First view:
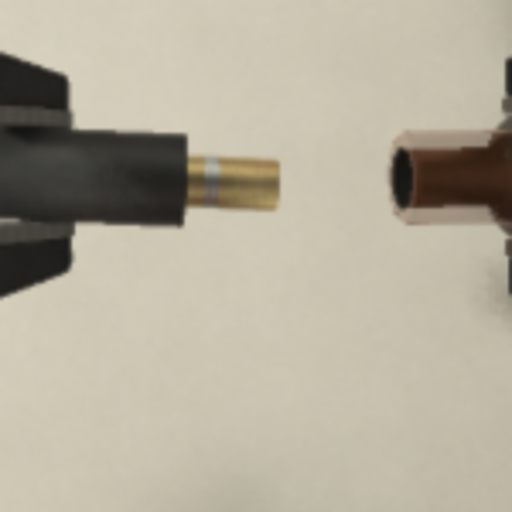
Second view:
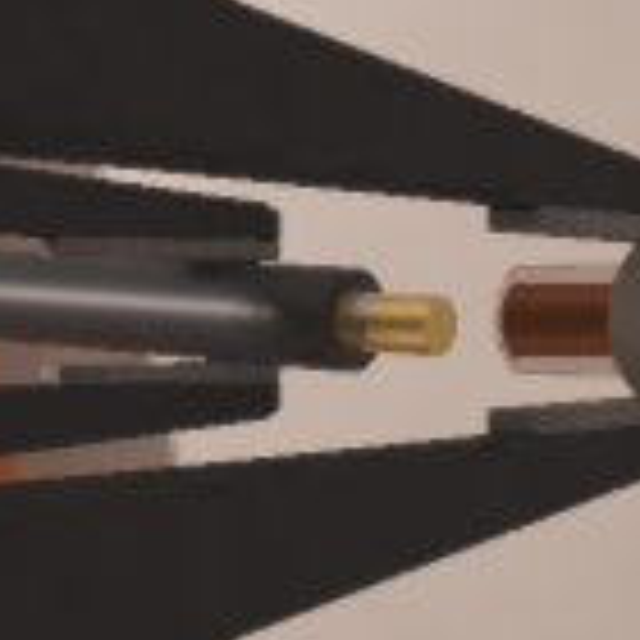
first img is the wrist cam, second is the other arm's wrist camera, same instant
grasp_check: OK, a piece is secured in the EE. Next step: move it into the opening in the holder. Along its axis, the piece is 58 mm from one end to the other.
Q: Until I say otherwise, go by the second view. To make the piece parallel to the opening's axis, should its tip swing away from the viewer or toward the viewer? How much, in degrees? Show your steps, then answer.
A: Tip at (440, 326)
50 mm back along its center line: (36, 297)
If it were straight, that would be at (3, 325)
The difference has a component of 30.5 px away from the viewer
At about 7.44 px/mm, that's 30.5 / 7.44 = 4.1 mm
Its tail end leans asin(4.1 / 50) = 5° that way, so its tip points toward the viewer
Answer: 5° away
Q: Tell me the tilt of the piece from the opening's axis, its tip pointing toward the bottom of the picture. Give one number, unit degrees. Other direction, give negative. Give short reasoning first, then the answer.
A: Tip at (440, 326)
50 mm back along its center line: (36, 297)
If it were straight, that would be at (3, 325)
The difference has a component of 29.1 px toward the top of the picture
At about 9.89 px/mm, that's 29.1 / 9.89 = 2.9 mm
Its tail end leans asin(2.9 / 50) = 3° that way, so its tip points toward the bottom of the picture
Answer: 3
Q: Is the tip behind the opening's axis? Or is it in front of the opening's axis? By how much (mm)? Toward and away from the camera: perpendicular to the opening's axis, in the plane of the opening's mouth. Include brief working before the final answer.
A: The second view: tip at (440, 326), opening at (518, 319)
The first view: tip at (276, 185), opening at (401, 178)
Let g be the gap along the axis, d the offset away from the second view's camera, and s the offset downward in the second view
s ≈ 0.6 mm
In the second view it looks 6.8 mm out along the axis: 0.89 g - 0.46 d = 6.8
In the first view it looks 12.4 mm out along the axis: 0.94 g + 0.33 d = 12.4
Solving: g = 10.9 mm, d = 6.4 mm
Answer: 6.4 mm behind
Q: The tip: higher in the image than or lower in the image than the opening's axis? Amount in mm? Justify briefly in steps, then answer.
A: Tip at (440, 326), opening at (518, 319)
Gap along the axis ≈ 11.0 mm
Pushed straight in, it lands at (552, 326)
Its miss has a component of 6.8 px toward the bottom of the picture
Scale that way ≈ 11.87 px/mm
Offset = 6.8 / 11.87 = 0.6 mm
Answer: 0.6 mm lower
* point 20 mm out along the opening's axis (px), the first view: (199, 180)
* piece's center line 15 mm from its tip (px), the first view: (130, 178)
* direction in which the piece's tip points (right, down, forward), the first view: [1.00, 0.05, -0.02]
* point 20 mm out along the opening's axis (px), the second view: (313, 319)
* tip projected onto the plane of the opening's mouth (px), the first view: (381, 183)
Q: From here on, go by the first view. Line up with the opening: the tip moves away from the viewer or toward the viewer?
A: toward
